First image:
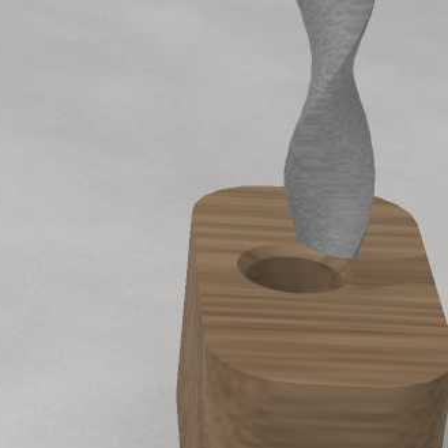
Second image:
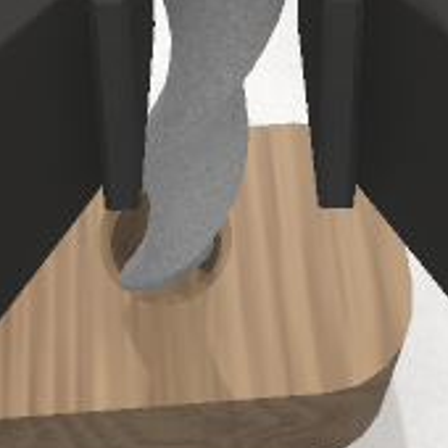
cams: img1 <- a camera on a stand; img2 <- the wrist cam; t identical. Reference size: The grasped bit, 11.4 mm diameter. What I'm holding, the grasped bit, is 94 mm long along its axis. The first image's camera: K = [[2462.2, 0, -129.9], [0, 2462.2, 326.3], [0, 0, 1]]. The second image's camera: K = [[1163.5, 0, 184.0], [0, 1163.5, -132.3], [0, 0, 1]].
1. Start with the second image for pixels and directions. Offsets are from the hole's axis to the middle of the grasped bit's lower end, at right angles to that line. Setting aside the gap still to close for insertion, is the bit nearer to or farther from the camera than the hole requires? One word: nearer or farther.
nearer

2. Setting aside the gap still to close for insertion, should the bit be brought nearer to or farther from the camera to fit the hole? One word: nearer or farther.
farther

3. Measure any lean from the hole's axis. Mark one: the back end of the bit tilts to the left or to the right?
right

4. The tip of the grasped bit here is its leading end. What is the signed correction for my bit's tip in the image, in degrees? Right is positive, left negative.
7.3°

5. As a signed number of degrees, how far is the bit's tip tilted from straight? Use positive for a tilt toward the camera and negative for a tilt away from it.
+3.3°

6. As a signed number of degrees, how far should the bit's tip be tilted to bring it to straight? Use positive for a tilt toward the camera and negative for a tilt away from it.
-3.3°
